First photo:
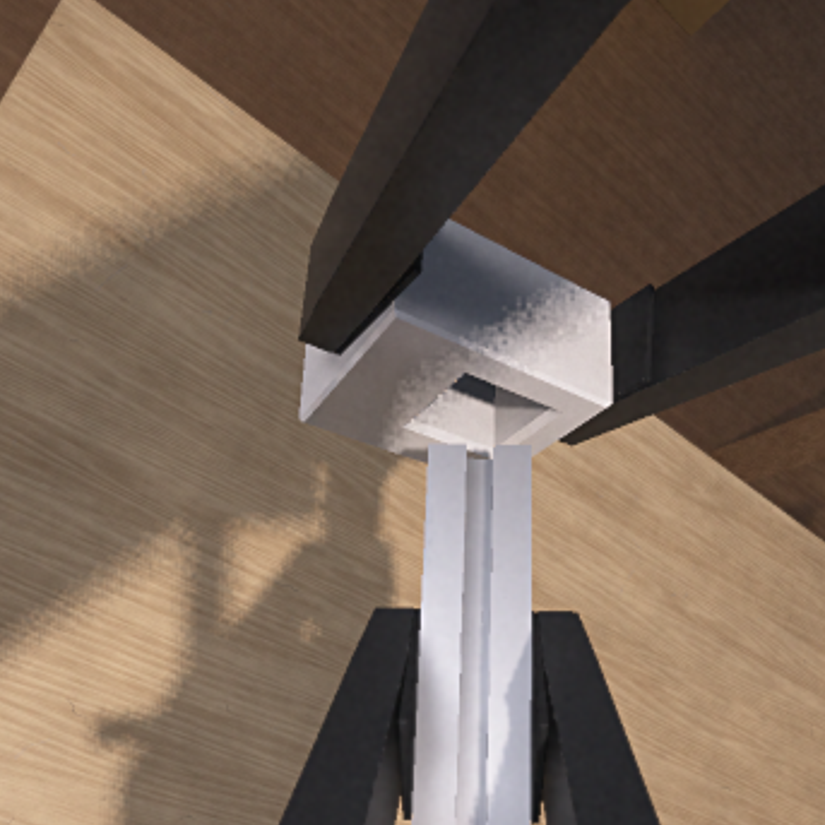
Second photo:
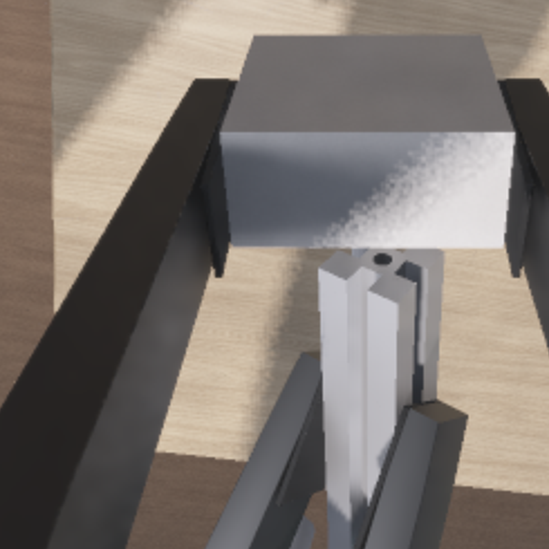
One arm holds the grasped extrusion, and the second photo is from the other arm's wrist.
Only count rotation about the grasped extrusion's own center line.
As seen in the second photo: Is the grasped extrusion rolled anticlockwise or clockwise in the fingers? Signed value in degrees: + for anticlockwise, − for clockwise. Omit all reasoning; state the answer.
0
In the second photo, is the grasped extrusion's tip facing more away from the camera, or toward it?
Toward
